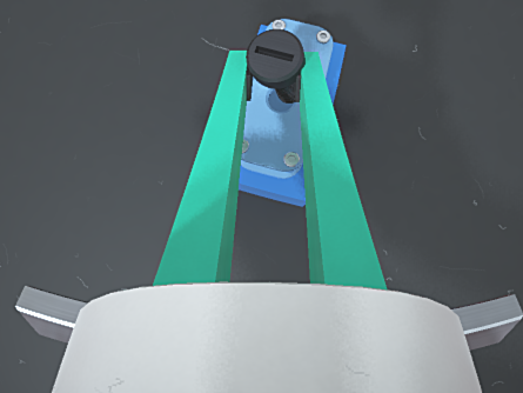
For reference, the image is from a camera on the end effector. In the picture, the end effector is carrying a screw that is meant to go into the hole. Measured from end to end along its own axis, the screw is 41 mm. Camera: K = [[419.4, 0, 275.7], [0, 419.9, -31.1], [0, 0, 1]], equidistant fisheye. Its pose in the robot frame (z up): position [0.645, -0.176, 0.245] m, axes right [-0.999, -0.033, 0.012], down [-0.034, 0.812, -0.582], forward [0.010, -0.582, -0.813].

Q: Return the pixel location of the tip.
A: (289, 92)
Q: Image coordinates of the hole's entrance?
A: (281, 98)
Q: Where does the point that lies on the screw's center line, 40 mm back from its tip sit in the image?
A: (274, 55)
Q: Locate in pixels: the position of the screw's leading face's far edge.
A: (290, 81)
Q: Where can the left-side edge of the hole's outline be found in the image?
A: (268, 97)
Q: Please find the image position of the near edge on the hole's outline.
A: (279, 110)
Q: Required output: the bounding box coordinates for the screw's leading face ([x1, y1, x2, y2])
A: [278, 82, 301, 103]
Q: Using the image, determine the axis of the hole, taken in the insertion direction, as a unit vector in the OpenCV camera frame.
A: [-0.01, 0.58, 0.81]
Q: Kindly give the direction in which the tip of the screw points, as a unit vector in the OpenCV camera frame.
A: [0.15, 0.56, 0.81]
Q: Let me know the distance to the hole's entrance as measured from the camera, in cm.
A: 18.4 cm
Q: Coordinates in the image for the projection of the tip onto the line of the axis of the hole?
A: (281, 90)
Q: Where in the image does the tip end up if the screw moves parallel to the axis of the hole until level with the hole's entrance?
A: (288, 100)
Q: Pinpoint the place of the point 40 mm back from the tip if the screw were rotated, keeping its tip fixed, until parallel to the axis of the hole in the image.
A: (294, 53)
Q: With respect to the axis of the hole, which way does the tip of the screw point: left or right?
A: Right
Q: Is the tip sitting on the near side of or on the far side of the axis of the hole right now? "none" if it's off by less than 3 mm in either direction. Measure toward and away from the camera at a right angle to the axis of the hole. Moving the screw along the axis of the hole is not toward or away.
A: none
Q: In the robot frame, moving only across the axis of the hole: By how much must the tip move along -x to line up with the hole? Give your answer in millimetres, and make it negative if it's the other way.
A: -3.2
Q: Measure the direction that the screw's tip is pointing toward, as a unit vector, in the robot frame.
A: [-0.16, -0.02, -0.99]
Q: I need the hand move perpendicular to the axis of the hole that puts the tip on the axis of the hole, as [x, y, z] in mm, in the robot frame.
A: [3.2, -0.8, 0.0]
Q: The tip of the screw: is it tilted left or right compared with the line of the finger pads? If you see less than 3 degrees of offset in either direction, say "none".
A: Right
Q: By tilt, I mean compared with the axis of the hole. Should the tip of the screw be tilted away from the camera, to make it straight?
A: No
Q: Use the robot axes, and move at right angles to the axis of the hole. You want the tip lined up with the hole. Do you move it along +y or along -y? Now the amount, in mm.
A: -y, 0.8 mm
